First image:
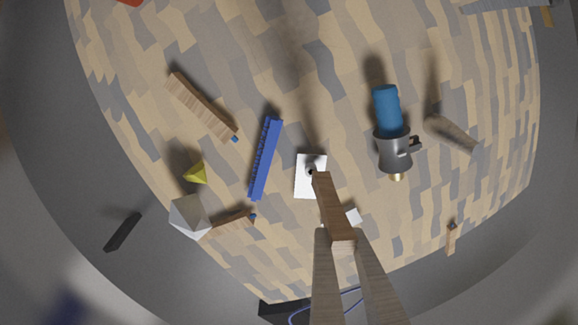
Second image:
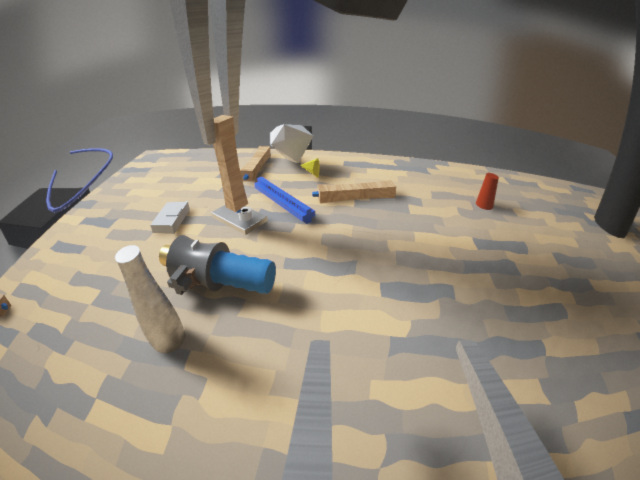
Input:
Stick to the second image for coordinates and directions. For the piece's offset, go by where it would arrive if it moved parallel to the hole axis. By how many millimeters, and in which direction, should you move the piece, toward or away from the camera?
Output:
3 mm away from the camera
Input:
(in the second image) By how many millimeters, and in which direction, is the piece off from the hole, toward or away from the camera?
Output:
3 mm toward the camera
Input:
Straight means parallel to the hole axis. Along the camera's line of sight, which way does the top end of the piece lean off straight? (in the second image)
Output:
Toward the camera
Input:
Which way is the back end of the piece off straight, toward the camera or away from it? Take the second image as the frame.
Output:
Toward the camera, by 2.2°.
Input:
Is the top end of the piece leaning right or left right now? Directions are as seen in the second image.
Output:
Left
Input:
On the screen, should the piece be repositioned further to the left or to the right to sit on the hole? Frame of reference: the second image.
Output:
It should be repositioned further to the right.
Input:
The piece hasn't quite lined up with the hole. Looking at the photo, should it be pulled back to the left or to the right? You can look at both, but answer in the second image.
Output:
It should be pulled back to the right.
